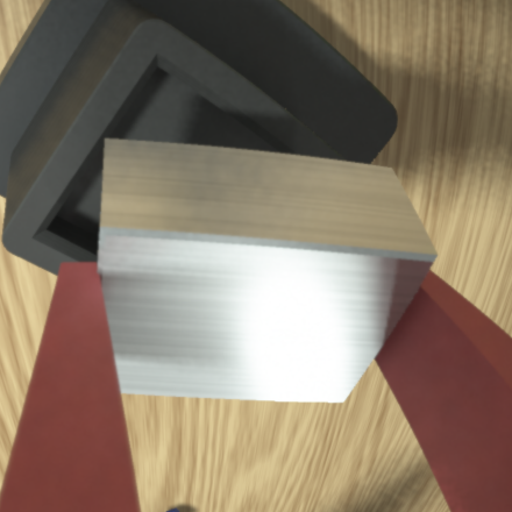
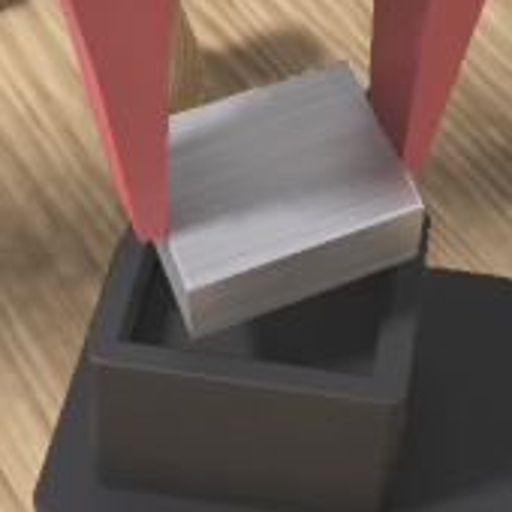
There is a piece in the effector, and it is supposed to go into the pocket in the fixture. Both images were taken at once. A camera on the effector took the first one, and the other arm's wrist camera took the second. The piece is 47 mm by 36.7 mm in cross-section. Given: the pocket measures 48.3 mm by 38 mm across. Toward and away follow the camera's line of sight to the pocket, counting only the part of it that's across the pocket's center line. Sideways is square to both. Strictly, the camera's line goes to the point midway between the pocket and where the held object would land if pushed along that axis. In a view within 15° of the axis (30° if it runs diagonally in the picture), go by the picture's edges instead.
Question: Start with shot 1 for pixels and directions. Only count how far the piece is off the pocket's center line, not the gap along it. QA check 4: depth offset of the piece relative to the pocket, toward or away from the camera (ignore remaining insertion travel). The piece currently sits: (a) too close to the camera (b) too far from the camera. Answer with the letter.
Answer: a
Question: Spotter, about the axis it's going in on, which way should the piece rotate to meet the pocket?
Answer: Clockwise
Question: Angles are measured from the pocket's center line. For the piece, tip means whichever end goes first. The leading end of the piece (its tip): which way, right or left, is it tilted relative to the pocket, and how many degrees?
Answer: Right, 13°
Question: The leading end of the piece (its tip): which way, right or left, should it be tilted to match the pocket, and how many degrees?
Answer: Left, 13°
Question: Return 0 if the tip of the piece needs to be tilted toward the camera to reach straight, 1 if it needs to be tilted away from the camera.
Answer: 1
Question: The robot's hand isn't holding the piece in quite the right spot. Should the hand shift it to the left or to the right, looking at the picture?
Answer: It should shift it to the left.
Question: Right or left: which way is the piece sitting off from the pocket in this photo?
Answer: right
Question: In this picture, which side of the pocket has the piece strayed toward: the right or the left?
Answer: It has strayed toward the right.
